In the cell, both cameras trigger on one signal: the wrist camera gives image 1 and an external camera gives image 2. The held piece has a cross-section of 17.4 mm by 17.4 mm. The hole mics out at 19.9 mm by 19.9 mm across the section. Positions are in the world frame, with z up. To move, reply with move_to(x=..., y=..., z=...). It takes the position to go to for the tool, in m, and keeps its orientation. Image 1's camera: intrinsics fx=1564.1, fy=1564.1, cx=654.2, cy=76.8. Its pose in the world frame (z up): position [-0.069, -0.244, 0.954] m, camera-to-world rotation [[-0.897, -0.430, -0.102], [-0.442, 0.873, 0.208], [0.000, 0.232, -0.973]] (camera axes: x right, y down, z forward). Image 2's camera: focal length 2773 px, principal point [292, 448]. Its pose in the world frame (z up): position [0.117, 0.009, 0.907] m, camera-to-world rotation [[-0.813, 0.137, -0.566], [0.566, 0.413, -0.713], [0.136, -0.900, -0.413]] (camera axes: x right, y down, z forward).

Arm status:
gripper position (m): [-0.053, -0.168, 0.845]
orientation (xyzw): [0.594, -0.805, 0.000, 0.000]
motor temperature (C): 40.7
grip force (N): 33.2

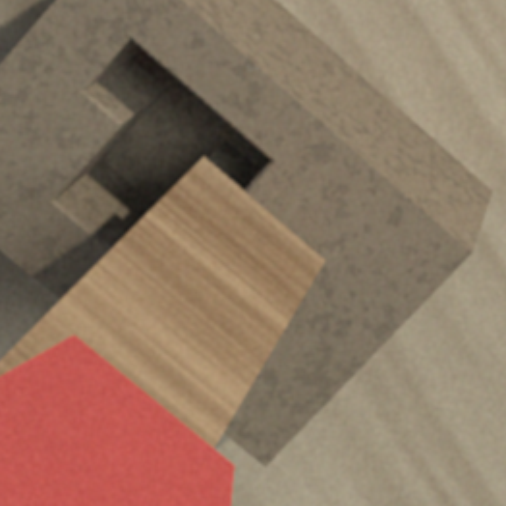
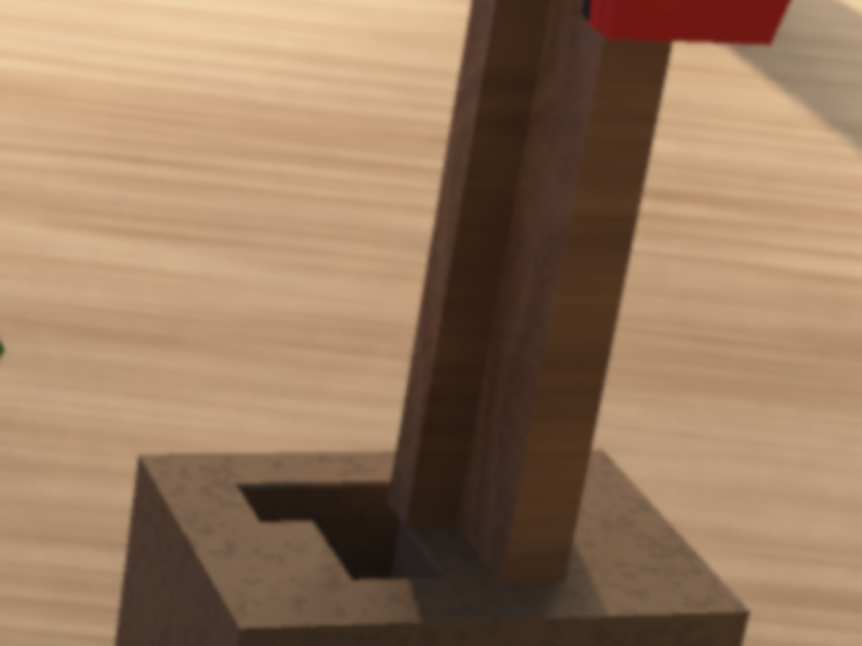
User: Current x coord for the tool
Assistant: -0.053 m
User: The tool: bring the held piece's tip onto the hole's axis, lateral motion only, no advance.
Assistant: move_to(x=-0.042, y=-0.175, z=0.845)
